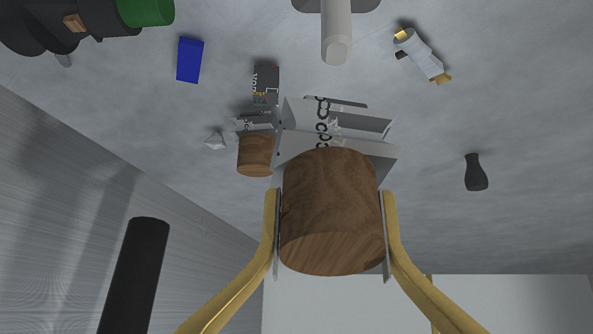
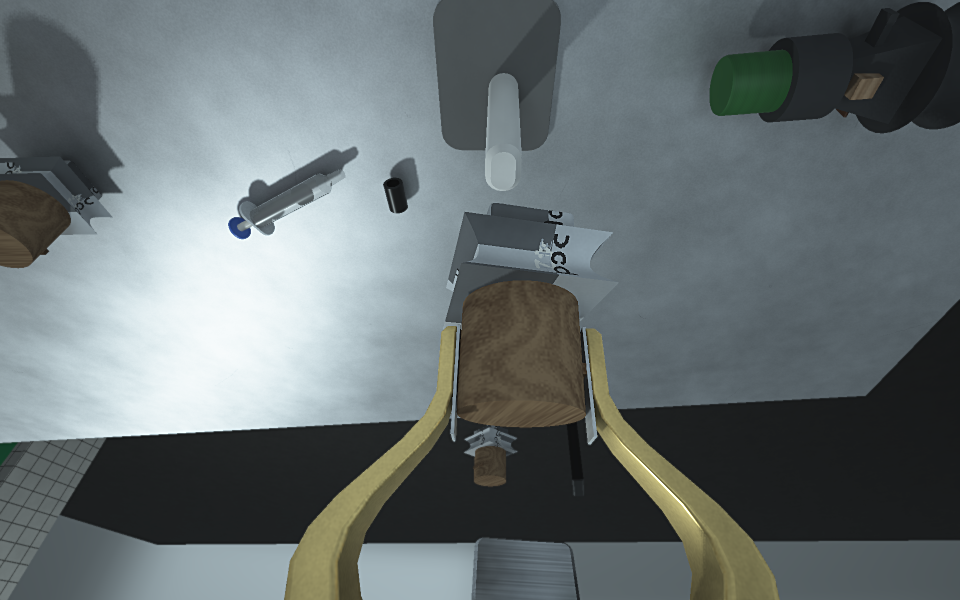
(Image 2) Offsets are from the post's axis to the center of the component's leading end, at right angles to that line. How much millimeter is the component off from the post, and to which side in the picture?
4.7 mm to the right
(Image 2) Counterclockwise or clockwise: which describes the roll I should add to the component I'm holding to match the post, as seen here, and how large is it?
Counterclockwise, 11°.
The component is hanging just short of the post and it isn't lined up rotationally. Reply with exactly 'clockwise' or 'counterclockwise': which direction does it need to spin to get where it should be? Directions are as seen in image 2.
counterclockwise
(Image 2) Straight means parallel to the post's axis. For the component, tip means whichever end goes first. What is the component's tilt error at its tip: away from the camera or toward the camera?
The tip is off by 15° toward the camera.
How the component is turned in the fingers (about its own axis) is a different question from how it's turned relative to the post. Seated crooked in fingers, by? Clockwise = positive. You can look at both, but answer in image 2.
+11°
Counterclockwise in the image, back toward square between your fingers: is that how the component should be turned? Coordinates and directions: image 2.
Yes
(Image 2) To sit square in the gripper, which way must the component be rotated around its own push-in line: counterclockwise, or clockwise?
It must be rotated counterclockwise, by 11 degrees.
